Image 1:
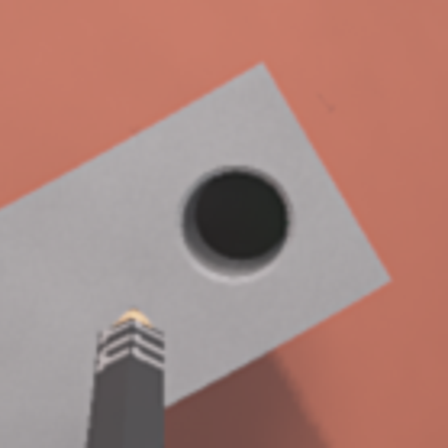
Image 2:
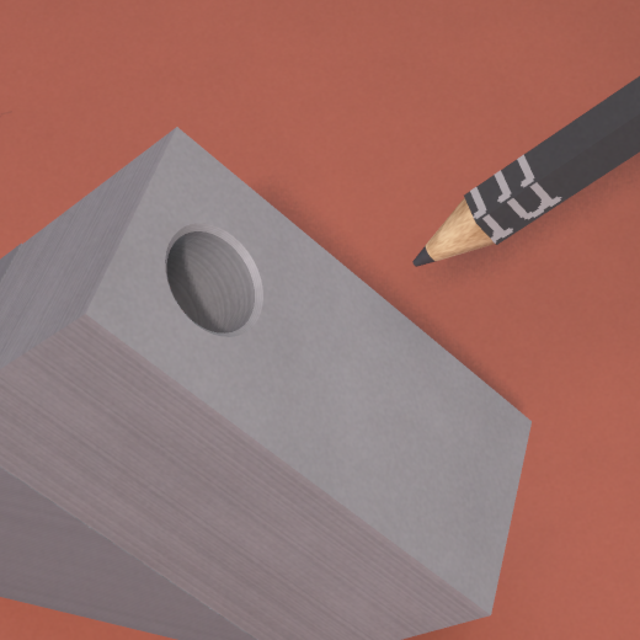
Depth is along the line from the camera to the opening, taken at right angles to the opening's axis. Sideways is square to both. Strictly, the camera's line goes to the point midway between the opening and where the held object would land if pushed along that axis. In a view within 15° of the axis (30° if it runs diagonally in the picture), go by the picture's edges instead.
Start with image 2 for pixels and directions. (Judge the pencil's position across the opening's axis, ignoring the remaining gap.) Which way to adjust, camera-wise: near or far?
Near.

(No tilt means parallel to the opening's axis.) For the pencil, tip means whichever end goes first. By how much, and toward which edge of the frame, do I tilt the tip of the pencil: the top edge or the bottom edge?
5° toward the top edge

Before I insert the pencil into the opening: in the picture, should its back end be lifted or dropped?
Dropped

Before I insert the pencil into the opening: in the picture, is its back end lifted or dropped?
Lifted

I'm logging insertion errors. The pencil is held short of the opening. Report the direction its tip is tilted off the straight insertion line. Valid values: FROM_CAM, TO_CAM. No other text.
TO_CAM

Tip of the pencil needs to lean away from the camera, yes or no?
Yes

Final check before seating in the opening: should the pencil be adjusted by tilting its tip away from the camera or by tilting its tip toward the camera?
It should be adjusted by tilting its tip 18° away from the camera.

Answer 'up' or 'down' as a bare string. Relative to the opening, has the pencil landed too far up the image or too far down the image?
down

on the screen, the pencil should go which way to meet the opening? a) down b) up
b
